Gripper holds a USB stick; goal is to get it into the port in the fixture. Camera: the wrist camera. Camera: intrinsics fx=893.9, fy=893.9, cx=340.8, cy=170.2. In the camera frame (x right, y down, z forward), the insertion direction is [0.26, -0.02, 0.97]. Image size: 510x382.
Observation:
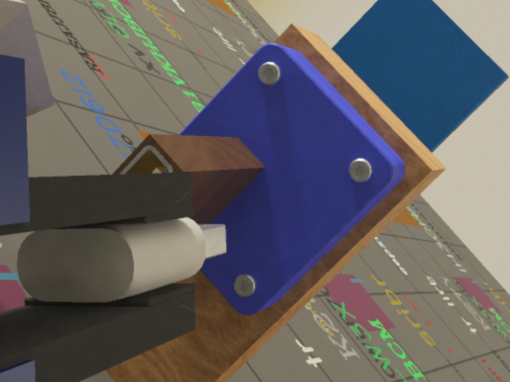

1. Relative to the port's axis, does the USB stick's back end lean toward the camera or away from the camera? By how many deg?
0.0°
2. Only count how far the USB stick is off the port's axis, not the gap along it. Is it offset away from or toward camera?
Toward
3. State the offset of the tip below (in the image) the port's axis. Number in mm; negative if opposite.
9.4
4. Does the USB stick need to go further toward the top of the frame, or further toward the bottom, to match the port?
Further toward the top
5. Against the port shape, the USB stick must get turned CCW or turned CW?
CCW
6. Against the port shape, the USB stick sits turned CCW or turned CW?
CW
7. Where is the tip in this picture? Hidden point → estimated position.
(190, 239)
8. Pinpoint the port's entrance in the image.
(134, 187)
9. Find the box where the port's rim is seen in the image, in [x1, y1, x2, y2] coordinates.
[98, 148, 170, 225]
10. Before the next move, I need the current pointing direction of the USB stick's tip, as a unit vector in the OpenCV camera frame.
[0.26, -0.02, 0.97]
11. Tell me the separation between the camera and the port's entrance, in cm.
14.8 cm
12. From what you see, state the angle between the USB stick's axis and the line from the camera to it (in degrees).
25.1°
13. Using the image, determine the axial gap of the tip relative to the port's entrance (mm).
3.0 mm
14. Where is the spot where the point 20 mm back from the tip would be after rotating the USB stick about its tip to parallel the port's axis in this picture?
(127, 253)
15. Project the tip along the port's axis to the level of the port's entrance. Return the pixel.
(198, 237)
